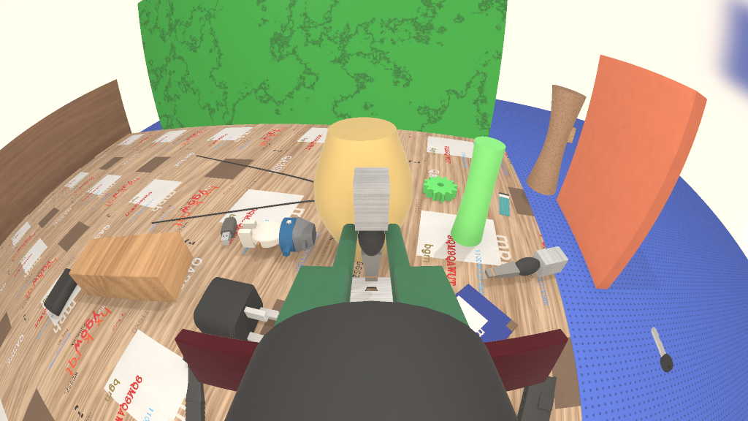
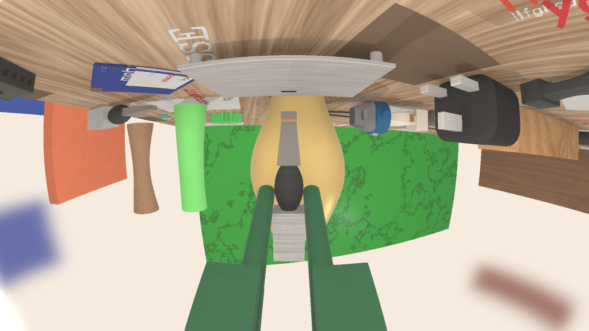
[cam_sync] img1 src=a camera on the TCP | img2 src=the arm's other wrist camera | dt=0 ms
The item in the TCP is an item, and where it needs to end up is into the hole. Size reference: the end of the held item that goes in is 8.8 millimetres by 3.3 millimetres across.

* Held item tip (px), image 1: (371, 279)
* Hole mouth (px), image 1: (371, 288)
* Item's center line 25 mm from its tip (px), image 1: (371, 256)
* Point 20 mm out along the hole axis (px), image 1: (371, 272)
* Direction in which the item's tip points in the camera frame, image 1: [0.00, 0.78, 0.63]
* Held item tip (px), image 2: (288, 111)
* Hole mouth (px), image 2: (288, 91)
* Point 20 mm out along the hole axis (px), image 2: (288, 126)
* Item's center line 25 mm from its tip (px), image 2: (288, 155)
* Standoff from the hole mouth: 12 mm
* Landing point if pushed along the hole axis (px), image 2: (288, 91)
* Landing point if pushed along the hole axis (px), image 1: (371, 288)
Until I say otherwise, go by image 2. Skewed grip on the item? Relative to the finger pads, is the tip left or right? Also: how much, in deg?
0 degrees
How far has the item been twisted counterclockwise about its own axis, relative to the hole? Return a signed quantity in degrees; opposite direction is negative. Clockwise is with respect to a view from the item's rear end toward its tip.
0
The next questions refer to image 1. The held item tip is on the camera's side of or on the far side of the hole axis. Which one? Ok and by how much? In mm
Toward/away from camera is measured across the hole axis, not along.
0 mm
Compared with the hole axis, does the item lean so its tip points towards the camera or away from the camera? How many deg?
0 degrees
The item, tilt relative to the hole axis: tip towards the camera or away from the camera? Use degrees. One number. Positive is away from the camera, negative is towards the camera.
0
